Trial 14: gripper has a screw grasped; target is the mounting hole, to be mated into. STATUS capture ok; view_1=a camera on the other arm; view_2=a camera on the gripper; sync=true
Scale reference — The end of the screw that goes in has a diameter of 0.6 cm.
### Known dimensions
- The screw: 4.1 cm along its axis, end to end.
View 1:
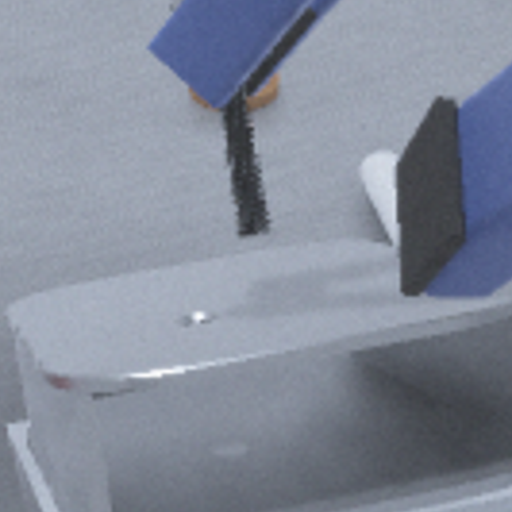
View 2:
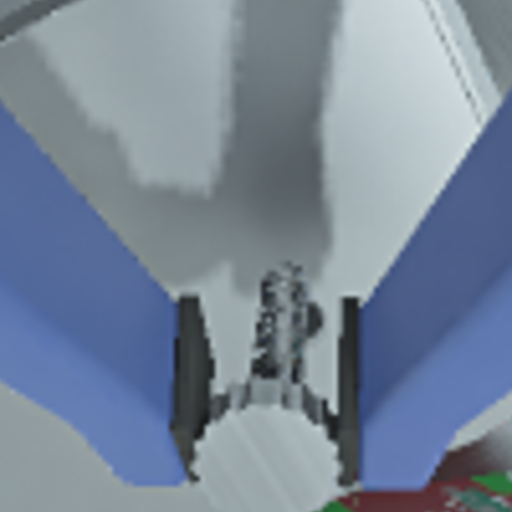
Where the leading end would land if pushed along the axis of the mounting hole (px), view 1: (265, 311)
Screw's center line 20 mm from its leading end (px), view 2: (278, 362)

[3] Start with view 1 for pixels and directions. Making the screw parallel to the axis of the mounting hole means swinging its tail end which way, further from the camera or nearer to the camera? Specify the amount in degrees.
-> 0 degrees
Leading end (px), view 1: (254, 234)
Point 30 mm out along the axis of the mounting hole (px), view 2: (289, 434)

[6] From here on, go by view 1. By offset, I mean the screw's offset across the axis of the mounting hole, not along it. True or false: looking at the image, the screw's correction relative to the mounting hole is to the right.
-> False

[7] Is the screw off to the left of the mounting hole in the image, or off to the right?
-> It's off to the right.

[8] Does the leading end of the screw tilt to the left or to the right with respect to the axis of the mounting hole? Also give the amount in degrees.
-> 1 degree right
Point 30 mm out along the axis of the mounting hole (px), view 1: (170, 139)
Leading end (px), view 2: (286, 284)
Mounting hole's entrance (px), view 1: (197, 318)
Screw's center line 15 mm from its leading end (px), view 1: (239, 143)
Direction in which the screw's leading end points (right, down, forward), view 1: [0.17, 0.98, 0.13]
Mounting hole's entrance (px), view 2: (299, 323)
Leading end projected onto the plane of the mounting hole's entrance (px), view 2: (290, 245)
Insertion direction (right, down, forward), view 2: [0.00, -0.53, 0.85]

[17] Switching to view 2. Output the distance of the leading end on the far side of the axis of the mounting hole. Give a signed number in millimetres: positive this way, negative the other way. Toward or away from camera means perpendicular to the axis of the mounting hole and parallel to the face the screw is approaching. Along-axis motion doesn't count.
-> -11.2

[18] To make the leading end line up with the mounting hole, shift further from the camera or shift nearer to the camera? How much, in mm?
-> 11.2 mm further
